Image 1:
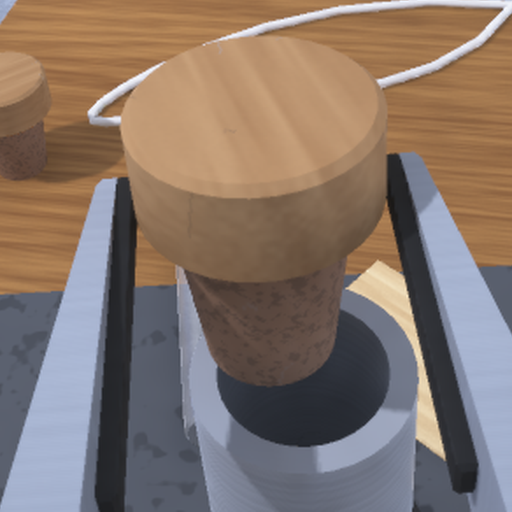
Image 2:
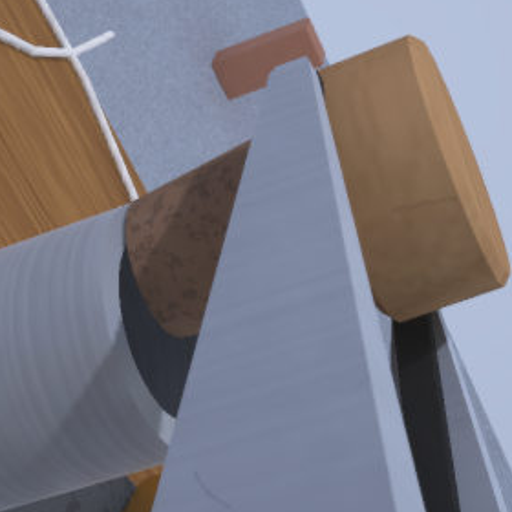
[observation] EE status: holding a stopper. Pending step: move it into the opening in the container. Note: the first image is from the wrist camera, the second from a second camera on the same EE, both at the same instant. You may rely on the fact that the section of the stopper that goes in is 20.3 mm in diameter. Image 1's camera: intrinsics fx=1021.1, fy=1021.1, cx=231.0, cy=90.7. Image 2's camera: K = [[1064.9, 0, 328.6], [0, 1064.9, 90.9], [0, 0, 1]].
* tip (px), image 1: (270, 334)
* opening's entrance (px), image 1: (302, 369)
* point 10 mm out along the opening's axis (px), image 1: (299, 316)
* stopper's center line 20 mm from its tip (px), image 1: (261, 216)
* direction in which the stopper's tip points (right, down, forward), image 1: [0.08, 0.81, 0.58]
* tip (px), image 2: (161, 267)
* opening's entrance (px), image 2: (168, 324)
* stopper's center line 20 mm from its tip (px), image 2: (325, 207)
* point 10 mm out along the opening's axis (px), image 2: (250, 298)
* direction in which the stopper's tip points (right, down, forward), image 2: [-0.92, 0.35, 0.17]
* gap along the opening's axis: 1 mm
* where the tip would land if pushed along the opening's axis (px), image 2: (157, 268)
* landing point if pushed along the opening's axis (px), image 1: (271, 336)
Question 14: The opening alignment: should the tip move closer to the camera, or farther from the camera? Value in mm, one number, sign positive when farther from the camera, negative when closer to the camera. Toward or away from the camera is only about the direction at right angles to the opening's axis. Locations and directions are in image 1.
-5
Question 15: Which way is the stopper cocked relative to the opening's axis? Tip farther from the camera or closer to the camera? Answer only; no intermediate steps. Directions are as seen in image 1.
closer
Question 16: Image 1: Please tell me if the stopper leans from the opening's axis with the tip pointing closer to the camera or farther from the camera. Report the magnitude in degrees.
3° closer
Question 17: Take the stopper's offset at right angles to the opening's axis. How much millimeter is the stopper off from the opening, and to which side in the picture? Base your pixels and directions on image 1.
4 mm to the left
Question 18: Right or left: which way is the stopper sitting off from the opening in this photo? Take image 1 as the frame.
left
